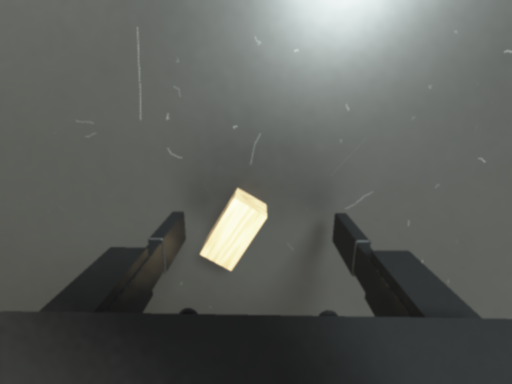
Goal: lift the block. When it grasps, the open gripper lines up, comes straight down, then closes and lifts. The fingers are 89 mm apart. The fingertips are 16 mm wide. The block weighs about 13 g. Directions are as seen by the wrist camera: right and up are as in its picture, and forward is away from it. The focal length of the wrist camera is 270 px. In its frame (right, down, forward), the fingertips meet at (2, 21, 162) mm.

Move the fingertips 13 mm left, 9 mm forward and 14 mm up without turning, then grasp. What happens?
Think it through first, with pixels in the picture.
Open fingertips: (169, 201) and (309, 202)
Their height above the table: 9 mm
Way in: clear.
The fingers overlap it by 14 mm from their tips.
Width at the pads: 27 mm
Once gripped, the pads press on it about 15° from head-on.
Weight: about 13 g
Center of mass: (234, 228), 17 mm horizontally from the middle of where it's gripped
The pads can hold that.
Answer: It's held firmly, and lifts cleanly.

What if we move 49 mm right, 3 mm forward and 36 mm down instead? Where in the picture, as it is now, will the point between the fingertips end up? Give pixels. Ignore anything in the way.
(338, 285)
